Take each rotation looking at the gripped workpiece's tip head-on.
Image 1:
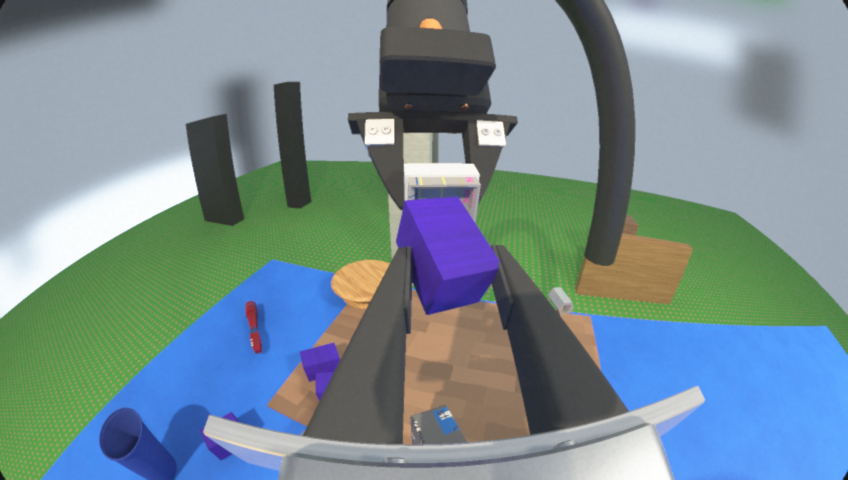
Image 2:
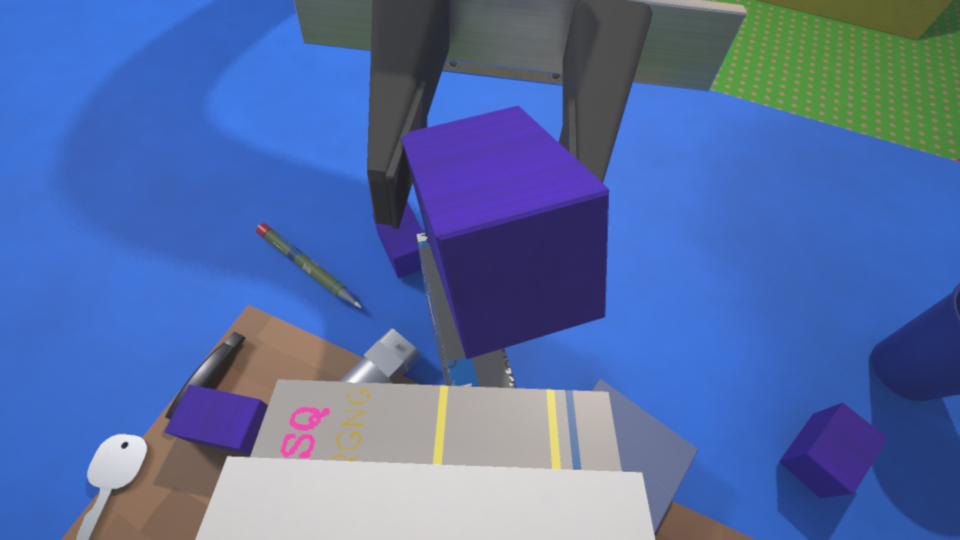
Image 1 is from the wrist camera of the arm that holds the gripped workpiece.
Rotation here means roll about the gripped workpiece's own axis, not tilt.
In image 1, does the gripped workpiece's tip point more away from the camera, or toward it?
Away
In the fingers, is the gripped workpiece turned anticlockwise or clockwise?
Anticlockwise
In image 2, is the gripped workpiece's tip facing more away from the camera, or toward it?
Toward
